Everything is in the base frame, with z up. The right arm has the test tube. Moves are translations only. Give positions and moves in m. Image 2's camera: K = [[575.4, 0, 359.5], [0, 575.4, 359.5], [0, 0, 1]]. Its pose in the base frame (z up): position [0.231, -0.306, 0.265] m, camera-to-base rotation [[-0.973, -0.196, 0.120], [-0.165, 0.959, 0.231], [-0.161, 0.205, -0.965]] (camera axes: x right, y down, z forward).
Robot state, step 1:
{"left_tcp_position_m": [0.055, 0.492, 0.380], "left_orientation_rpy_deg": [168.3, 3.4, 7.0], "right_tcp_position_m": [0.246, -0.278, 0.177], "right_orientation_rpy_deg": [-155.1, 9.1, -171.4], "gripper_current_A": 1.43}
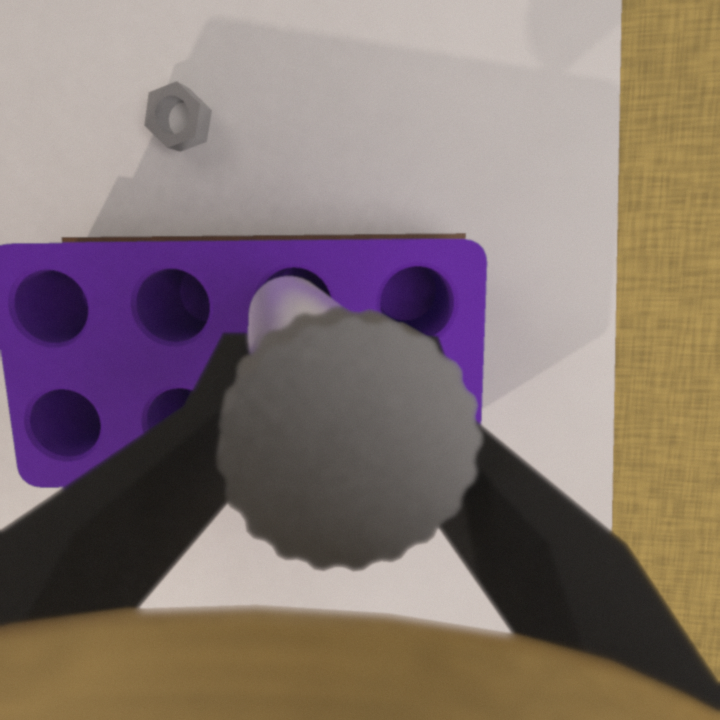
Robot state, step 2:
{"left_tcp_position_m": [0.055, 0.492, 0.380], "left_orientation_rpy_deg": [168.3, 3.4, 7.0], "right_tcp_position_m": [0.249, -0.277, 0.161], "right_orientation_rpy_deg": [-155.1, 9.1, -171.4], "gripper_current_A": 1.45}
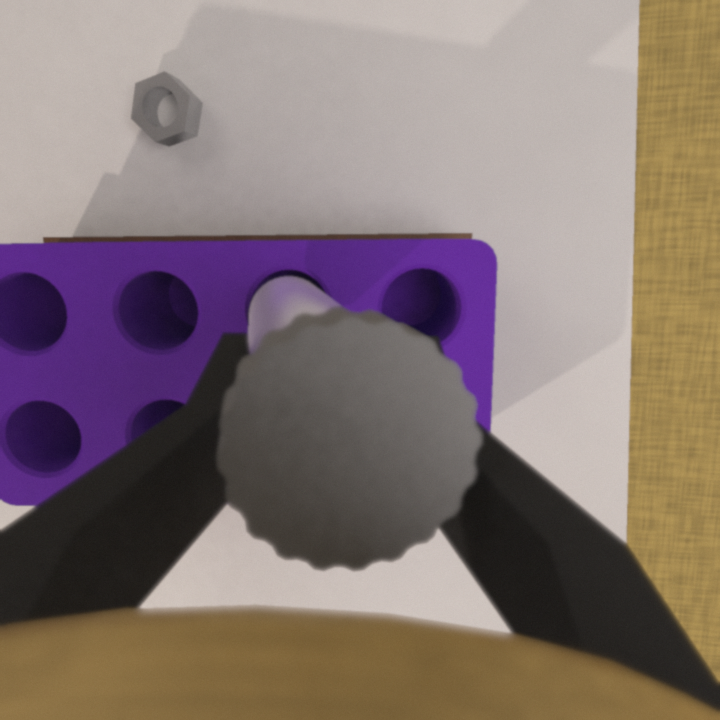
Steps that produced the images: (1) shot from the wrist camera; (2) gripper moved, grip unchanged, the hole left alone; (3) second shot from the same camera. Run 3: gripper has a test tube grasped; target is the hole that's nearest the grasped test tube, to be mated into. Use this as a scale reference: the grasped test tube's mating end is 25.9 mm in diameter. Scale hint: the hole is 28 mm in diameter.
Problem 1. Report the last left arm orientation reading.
[168.3, 3.4, 7.0]

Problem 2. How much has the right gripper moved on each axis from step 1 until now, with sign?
[0.003, 0.001, -0.016]
